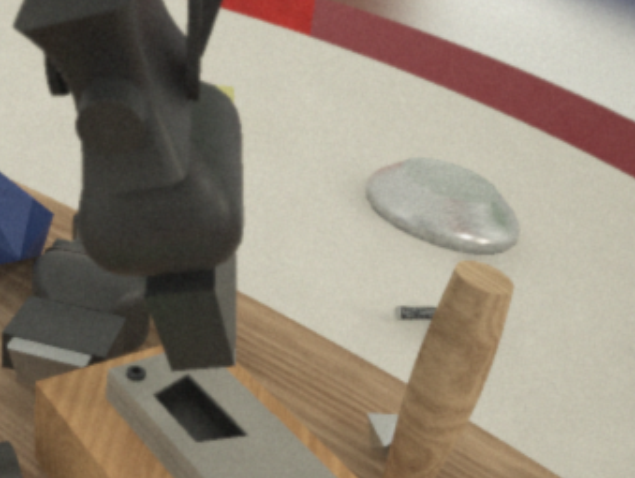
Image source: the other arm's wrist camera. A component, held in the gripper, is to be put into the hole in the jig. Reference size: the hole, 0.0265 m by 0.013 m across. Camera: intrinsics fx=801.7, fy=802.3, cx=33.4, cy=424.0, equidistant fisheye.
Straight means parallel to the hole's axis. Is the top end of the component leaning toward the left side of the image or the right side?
Left side
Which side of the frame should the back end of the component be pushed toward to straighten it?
Right
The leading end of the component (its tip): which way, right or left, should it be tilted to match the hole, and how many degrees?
Left, 17°
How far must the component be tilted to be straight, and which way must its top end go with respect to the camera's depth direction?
17 degrees, top end away from the camera
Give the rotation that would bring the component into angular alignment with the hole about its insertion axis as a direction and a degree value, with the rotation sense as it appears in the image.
anticlockwise 38 deg
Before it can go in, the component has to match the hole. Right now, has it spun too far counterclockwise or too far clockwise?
clockwise
